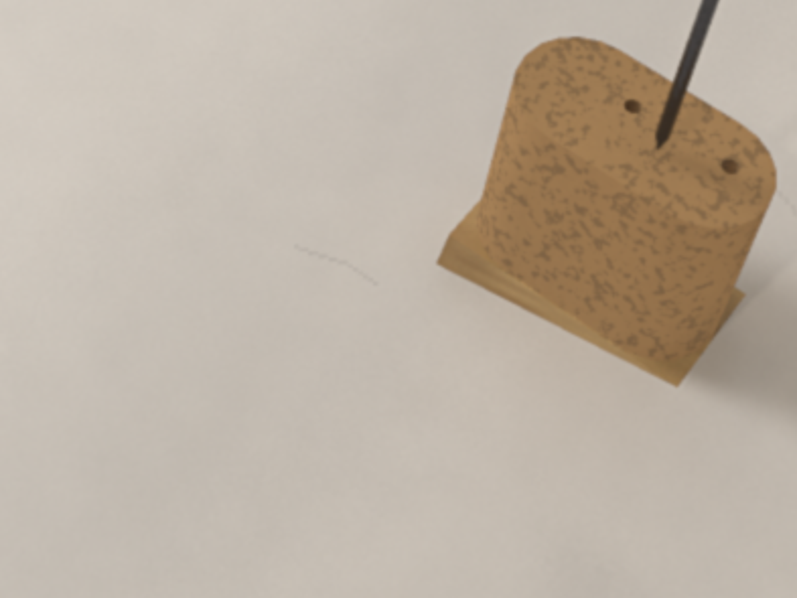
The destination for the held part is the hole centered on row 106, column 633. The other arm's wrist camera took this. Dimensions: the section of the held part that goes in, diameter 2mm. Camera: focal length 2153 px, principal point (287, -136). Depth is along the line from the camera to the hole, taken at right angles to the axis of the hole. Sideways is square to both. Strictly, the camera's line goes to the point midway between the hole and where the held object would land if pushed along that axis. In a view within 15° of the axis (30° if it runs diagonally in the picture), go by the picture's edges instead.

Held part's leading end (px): (657, 148)
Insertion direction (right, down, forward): [-0.09, 0.70, 0.71]
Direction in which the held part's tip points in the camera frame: [-0.09, 0.70, 0.71]
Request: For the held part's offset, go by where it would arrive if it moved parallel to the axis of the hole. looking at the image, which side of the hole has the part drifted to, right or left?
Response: right
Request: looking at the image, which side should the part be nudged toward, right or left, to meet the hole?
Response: left
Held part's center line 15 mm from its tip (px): (683, 74)
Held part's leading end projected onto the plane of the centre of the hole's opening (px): (657, 149)
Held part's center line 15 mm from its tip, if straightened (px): (683, 74)
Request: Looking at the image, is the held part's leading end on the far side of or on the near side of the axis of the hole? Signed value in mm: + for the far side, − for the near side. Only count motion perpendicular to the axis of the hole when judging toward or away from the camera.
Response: -5.4
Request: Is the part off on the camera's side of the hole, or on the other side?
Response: the camera's side
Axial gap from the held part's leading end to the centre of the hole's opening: 0.2 mm
